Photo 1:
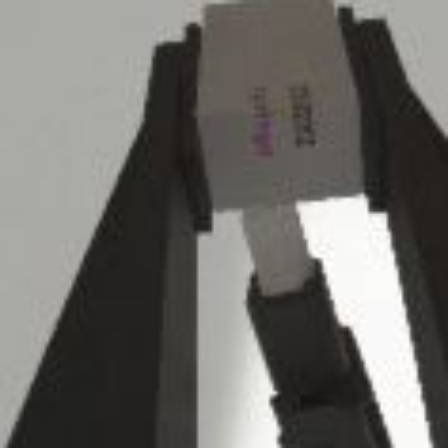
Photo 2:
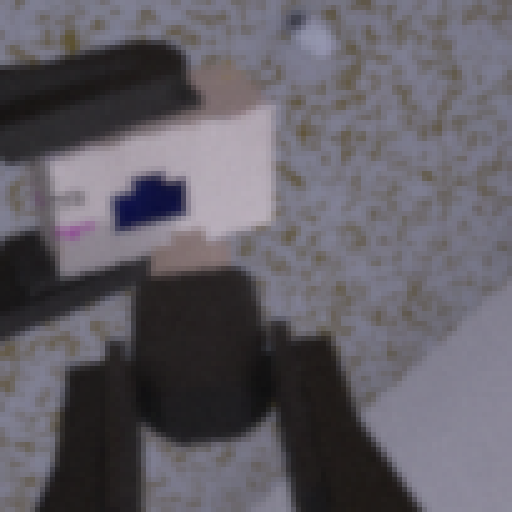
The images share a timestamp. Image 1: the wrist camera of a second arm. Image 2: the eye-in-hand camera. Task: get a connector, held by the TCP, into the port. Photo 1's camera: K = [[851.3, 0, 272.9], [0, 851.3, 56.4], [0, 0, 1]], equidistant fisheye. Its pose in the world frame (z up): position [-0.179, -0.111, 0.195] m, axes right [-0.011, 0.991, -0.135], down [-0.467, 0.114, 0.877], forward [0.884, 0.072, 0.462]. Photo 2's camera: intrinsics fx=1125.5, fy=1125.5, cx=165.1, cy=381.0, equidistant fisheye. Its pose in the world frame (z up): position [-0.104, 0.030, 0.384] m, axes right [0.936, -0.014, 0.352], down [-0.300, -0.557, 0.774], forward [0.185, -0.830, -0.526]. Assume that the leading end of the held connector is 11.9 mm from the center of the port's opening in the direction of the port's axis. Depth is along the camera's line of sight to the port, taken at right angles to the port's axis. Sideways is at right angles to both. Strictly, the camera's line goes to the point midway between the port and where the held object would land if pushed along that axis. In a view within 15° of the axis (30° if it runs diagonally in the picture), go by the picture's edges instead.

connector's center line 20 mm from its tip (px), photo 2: [198, 330]
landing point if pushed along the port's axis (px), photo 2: [164, 221]
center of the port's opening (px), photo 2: [150, 205]
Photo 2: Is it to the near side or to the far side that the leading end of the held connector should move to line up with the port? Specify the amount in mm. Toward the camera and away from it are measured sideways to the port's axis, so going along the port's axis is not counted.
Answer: 4 mm to the near side
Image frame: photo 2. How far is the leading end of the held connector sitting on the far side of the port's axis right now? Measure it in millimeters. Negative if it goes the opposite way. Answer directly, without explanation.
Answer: 4
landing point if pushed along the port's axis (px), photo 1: [252, 145]
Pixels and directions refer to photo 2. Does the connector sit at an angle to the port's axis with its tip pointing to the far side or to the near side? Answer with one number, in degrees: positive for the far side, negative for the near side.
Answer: 15
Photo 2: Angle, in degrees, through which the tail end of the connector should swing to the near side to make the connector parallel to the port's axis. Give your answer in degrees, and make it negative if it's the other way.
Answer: -15
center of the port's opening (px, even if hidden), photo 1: [275, 149]
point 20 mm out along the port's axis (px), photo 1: [287, 244]
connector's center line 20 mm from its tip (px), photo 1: [291, 303]
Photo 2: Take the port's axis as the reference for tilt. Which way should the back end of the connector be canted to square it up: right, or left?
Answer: It should be canted right.
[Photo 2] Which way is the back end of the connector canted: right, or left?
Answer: It's canted left.
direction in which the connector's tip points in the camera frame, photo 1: [-0.26, -0.95, -0.17]
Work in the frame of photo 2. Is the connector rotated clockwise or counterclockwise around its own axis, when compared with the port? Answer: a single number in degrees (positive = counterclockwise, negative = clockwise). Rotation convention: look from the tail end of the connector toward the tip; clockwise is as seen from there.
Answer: 2
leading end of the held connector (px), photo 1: [261, 202]
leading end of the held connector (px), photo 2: [191, 262]
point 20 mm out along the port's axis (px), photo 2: [196, 276]
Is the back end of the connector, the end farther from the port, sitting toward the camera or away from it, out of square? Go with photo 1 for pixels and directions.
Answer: Toward the camera
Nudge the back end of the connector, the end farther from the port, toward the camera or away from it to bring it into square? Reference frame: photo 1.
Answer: Away from it
